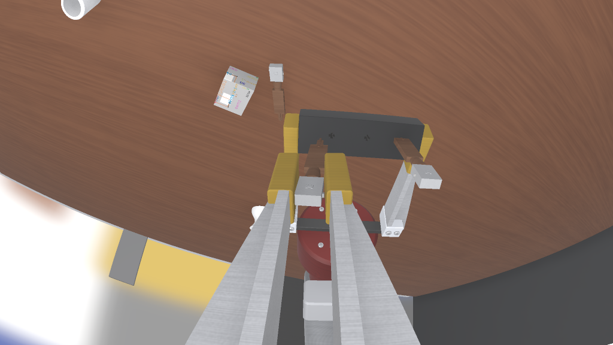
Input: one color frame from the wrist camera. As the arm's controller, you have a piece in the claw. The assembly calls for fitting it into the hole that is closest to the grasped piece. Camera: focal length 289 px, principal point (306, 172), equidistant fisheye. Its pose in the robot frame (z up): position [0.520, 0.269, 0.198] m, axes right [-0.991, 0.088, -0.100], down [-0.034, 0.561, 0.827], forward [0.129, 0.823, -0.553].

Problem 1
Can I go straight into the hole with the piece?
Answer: No. Tilt the piece's tail end 5° to the right, pivoting on its tip. Turn it 3° clockwise, as seen from its tail end. Shift the piece 7.1 mm to the right and 1.2 mm nearer to the camera. Then push it straight in.
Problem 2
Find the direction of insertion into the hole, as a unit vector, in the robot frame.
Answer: [0.10, 0.47, -0.88]
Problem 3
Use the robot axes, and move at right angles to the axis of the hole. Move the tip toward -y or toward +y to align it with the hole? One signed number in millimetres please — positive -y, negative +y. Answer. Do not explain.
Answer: 1.2
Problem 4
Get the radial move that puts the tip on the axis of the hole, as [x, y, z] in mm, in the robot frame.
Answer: [-7.0, -1.2, -1.4]
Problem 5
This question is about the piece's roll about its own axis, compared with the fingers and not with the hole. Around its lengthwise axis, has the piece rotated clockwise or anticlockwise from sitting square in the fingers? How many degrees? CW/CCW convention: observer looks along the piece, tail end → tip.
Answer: Unclear from this view: somewhere between 8° clockwise and 33° anticlockwise. A closer look or another angle would help.
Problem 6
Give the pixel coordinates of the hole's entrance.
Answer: (331, 135)
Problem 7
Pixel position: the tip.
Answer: (320, 140)
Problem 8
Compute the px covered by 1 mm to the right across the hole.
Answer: 1.6
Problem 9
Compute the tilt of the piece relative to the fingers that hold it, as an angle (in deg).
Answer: 5
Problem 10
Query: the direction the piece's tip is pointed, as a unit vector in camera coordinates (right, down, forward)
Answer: [0.12, -0.46, 0.88]
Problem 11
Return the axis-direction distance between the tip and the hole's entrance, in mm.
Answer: 4.7
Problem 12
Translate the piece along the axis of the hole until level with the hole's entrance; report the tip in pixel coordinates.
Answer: (320, 138)
